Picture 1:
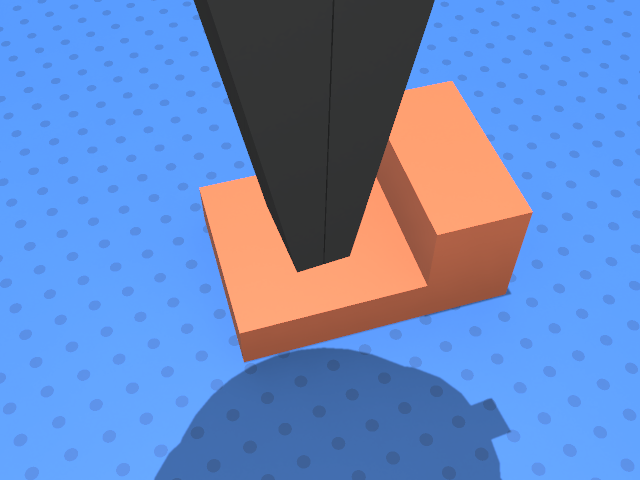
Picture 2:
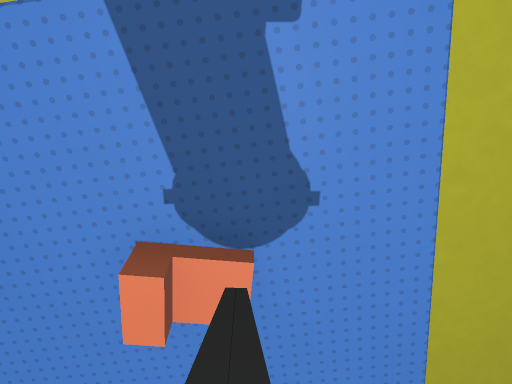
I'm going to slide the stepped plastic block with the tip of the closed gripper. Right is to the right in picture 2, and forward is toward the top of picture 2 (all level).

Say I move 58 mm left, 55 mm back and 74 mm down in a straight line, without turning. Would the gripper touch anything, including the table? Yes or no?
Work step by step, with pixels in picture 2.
Path of the gripper's tip: (236, 299) to (158, 291)
Height above the table: 93 mm to 19 mm
After 82 mm, a finger hits the stepped plastic block at (163, 285).
Answer: Yes
